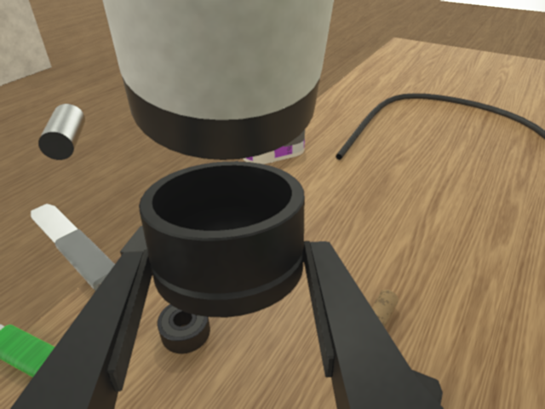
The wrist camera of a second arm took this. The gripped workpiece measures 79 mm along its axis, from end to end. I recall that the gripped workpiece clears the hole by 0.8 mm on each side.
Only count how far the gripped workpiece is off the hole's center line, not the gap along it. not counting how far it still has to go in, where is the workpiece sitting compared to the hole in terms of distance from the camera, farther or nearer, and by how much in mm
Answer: nearer, 17.1 mm

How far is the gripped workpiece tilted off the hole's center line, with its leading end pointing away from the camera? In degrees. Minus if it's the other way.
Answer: 22

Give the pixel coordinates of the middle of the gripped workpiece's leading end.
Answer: (224, 104)

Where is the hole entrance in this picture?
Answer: (222, 193)

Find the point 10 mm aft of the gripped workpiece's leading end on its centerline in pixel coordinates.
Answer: (223, 55)

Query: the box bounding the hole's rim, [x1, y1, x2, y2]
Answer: [152, 165, 291, 230]

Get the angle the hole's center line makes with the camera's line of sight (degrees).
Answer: 63

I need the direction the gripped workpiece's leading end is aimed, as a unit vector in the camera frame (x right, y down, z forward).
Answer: [-0.06, 0.63, 0.77]

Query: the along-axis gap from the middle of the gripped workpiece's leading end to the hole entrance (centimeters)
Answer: 2.72

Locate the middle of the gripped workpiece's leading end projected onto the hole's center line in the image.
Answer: (212, 83)

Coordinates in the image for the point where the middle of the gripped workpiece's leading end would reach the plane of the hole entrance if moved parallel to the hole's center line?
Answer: (234, 228)
